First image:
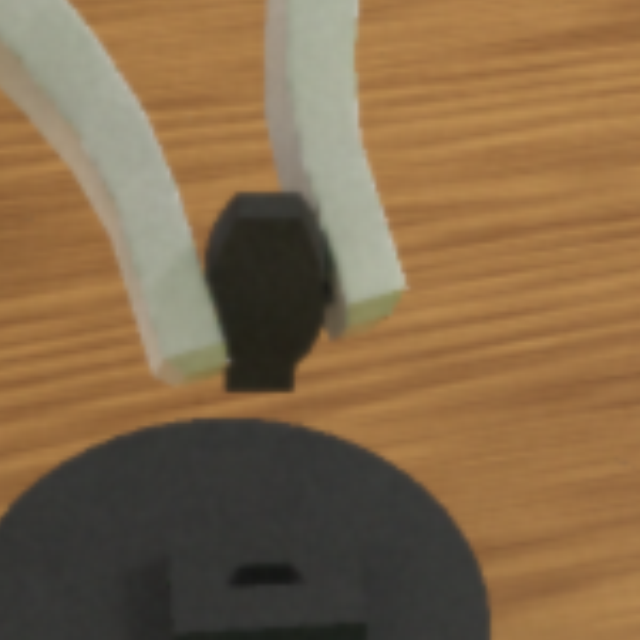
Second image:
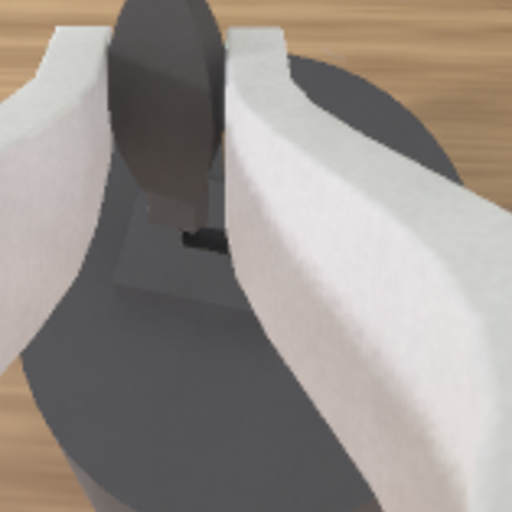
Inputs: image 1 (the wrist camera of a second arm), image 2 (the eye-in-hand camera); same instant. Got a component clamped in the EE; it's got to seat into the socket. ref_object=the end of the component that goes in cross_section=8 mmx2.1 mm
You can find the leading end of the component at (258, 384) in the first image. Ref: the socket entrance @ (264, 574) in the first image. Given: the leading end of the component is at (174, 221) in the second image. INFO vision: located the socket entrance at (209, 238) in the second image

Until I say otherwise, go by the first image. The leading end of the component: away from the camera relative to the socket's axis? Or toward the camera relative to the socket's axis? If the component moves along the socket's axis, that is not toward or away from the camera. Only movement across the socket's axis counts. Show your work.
The first image: tip at (258, 384), socket at (264, 574)
The second image: tip at (174, 221), socket at (209, 238)
Let g be the gap along the axis, d the offset away from the first image's camera, and s the offset to the right in the first image
s ≈ -1.0 mm
In the first image it looks 21.9 mm out along the axis: 0.63 g + 0.78 d = 21.9
In the second image it looks 2.8 mm out along the axis: 0.42 g - 0.78 d + 0.47 s = 2.8
Solving: g = 24.0 mm, d = 8.7 mm
=> away

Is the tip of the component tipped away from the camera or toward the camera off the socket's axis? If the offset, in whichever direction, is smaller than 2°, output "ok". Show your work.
Tip at (258, 384)
30 mm back along its center line: (267, 237)
If it were straight, that would be at (260, 174)
The difference has a component of 52.6 px toward the camera
At about 6.2 px/mm, that's 52.6 / 6.2 = 8.5 mm
Its tail end leans asin(8.5 / 30) = 16° that way, so its tip points away from the camera
=> away

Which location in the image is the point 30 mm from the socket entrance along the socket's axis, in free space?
(267, 400)

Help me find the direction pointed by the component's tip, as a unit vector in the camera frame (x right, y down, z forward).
[0.00, 0.44, 0.90]

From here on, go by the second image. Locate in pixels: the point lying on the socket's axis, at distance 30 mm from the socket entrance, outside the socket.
(186, 129)

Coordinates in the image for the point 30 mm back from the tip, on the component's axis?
(165, 24)

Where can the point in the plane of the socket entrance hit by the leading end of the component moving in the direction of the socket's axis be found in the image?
(195, 302)

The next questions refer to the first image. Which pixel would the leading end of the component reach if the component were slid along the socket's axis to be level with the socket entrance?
(257, 521)

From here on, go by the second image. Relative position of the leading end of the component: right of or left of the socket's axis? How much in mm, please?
left, 3.8 mm

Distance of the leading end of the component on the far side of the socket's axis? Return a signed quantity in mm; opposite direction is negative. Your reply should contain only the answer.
-7.8

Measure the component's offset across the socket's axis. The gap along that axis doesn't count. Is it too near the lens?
Yes
